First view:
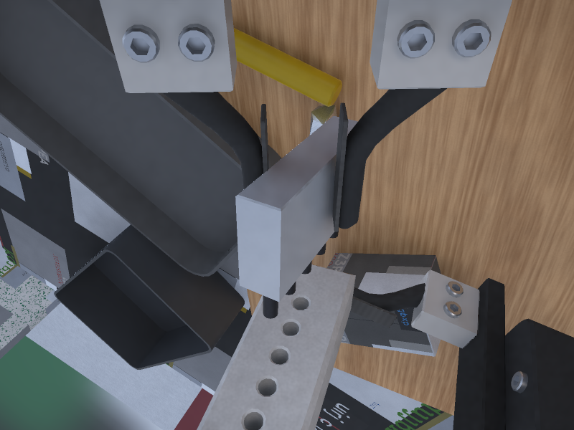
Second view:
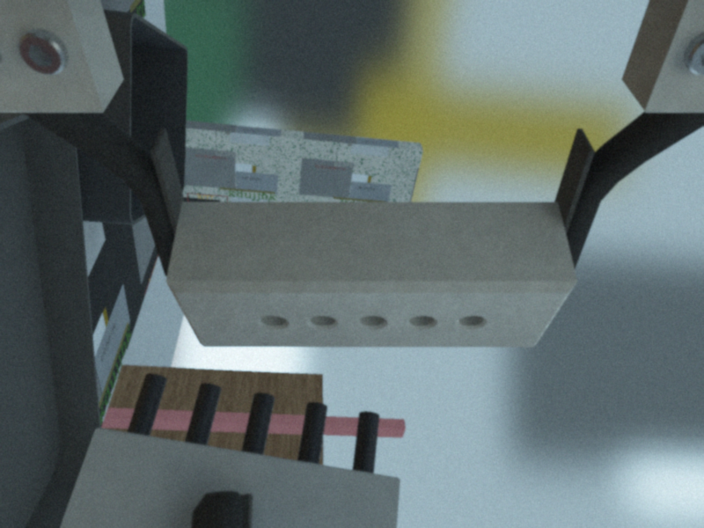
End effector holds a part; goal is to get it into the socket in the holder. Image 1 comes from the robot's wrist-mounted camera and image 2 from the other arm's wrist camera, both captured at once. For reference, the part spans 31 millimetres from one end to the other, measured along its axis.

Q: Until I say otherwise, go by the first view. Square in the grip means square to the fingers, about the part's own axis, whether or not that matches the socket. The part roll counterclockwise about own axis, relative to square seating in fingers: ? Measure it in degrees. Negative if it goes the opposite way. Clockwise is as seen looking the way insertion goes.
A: -29

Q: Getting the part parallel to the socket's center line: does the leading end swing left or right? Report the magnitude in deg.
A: 1 degree right

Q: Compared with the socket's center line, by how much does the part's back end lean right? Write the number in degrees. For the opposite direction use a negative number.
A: 1

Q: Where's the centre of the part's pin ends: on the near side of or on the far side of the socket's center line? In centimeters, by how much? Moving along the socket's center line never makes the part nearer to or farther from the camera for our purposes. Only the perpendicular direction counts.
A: 1.5 cm to the far side

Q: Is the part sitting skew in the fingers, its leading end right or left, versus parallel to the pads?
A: left

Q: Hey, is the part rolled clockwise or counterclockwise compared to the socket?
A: clockwise

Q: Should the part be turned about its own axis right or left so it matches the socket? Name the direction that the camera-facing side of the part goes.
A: right

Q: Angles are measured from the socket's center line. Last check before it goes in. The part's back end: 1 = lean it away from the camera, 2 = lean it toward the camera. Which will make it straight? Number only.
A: 2
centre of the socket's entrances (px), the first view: (279,355)
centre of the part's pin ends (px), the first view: (304,269)
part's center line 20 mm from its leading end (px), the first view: (309,198)
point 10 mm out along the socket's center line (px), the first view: (279,330)
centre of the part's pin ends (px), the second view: (264,396)
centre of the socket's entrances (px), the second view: (372,323)
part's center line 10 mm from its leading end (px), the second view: (249,465)
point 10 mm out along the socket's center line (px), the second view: (373,382)
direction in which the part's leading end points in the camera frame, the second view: [0.12, -0.84, 0.52]
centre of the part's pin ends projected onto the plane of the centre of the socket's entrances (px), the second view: (270,321)
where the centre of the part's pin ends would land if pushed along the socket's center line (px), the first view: (303,302)

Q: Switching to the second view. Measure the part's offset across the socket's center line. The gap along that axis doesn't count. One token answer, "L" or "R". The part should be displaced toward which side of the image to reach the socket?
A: R

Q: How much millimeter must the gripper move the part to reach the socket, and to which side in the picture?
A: 16 mm to the right

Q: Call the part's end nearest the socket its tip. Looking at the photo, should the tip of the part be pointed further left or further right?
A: It should be pointed further left.

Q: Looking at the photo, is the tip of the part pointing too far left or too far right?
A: It's pointing too far right.
